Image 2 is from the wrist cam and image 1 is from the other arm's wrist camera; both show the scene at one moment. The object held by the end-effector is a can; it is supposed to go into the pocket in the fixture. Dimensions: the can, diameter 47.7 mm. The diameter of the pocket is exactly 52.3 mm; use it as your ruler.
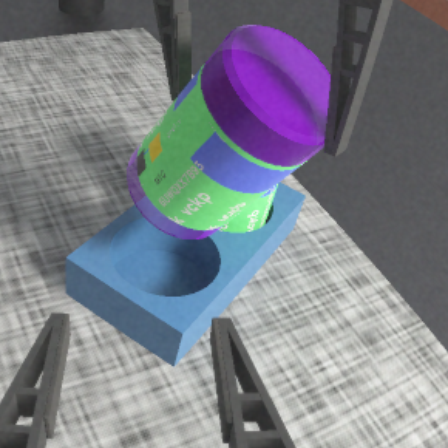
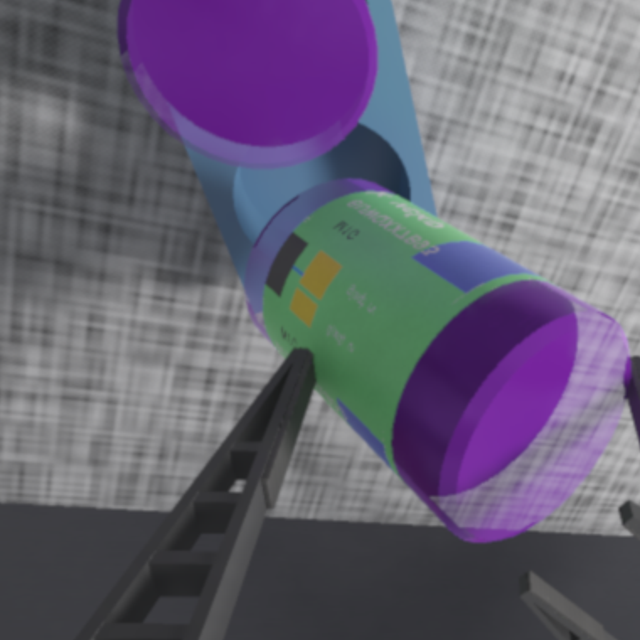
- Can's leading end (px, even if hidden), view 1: (177,188)
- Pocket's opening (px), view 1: (165,253)
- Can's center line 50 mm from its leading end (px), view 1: (242,124)
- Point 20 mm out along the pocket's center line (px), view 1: (171,222)
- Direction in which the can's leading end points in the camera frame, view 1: [-0.42, 0.37, 0.82]
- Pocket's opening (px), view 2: (325,199)
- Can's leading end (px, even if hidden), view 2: (332,266)
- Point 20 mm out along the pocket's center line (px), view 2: (327,228)
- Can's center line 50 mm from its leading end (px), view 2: (454,360)
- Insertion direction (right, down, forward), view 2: [-0.23, -0.49, 0.84]
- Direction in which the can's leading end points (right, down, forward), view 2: [-0.65, -0.39, 0.65]
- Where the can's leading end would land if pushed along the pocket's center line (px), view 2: (327,202)
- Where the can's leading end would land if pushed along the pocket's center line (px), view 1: (165,255)
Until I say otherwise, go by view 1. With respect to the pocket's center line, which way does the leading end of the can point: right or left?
Left
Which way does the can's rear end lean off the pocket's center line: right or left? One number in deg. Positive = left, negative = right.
-21
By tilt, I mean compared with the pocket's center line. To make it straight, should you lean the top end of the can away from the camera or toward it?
away
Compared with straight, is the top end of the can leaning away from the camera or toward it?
Toward
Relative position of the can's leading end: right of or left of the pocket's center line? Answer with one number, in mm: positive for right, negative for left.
-0.2
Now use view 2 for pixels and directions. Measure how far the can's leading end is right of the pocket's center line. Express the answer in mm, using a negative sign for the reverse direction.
0.6
